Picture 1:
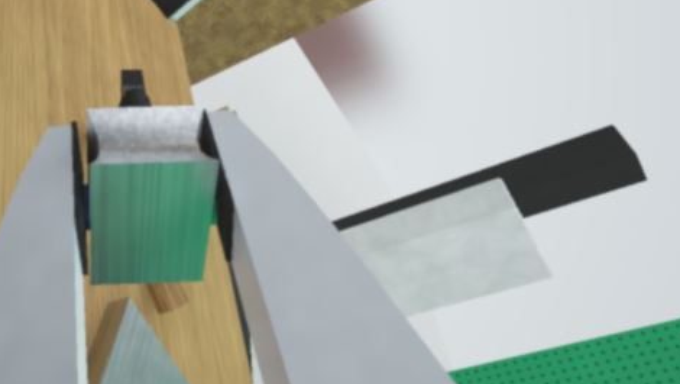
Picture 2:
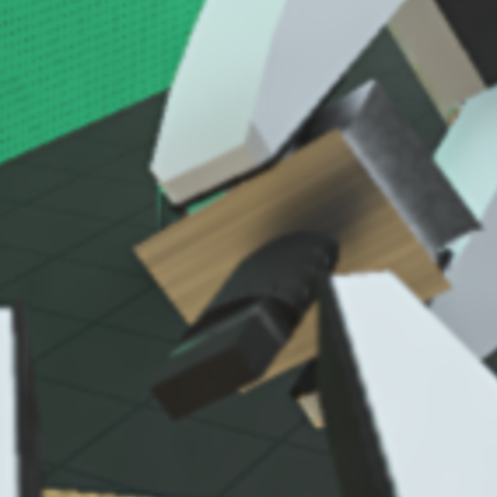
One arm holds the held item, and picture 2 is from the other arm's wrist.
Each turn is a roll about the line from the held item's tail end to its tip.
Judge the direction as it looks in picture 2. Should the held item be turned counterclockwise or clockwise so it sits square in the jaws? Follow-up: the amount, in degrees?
clockwise, 5 degrees
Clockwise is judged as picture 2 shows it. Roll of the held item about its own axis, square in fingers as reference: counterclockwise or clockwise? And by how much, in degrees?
counterclockwise, 5 degrees
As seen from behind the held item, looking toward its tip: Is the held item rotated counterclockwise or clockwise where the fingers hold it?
clockwise
